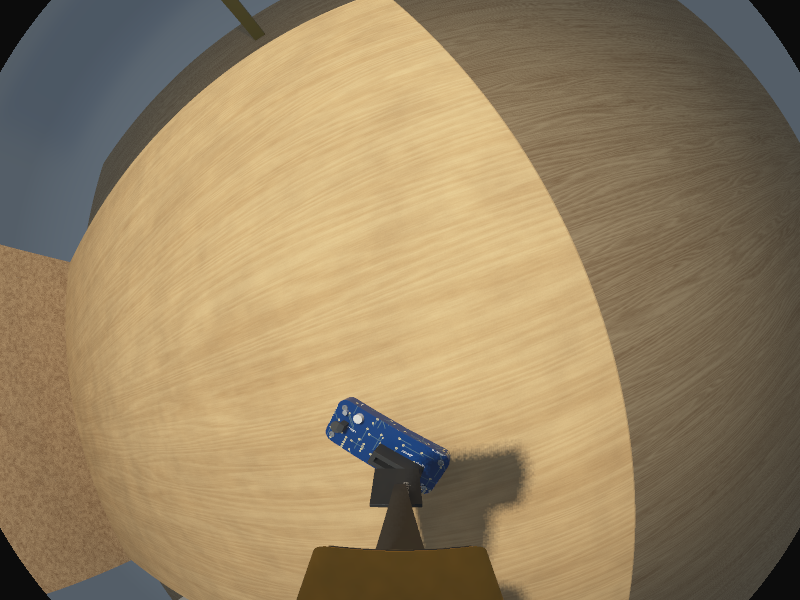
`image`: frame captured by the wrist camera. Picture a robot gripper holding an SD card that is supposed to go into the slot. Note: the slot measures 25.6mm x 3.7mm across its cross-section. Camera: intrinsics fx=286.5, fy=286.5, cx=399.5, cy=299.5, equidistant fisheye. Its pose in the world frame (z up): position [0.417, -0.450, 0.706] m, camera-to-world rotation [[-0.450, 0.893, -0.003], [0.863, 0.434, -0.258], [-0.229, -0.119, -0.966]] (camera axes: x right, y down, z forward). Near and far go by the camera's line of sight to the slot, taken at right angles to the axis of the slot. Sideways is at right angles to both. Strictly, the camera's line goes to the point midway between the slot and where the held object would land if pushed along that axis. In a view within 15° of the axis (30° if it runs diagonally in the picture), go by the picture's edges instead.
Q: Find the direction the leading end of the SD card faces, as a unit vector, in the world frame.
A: [0.00, -0.26, -0.97]
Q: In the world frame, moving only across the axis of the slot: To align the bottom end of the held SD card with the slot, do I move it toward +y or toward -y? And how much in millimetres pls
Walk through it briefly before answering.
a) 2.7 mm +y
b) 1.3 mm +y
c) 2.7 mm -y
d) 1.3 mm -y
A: Move to the right ≈ -1.5 mm, along [-0.03, 1.00, 0.00]
Move further from the camera ≈ 5.5 mm, along [1.00, 0.03, 0.00]
y: -1.5 × 1.0 + 5.5 × 0.03 = -1.3 mm
Answer: d
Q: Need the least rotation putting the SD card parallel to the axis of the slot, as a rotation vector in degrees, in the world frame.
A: [15, 0, 0]
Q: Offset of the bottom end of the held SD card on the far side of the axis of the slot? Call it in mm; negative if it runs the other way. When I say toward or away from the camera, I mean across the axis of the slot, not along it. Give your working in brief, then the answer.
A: Leading end at (396,469), slot at (393,470)
Gap along the axis ≈ 6.9 mm
Pushed straight in, it lands at (399,464)
Its miss has a component of 8.0 px nearer to the camera
Scale that way ≈ 1.45 px/mm
Offset = 8.0 / 1.45 = 5.5 mm
Answer: -5.5
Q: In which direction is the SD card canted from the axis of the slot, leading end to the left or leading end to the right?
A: left
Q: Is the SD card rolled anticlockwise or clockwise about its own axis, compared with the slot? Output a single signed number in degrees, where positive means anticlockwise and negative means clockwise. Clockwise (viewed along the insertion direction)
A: 27
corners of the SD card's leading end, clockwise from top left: (374,468), (418,468), (418,471), (375,471)
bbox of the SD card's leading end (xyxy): [374, 468, 418, 471]
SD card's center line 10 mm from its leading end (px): (396,480)
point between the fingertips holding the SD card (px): (400,489)
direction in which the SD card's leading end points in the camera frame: [0.00, 0.00, 1.00]
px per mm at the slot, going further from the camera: 1.4
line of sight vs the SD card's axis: 34 deg
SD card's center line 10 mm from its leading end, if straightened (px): (392,477)
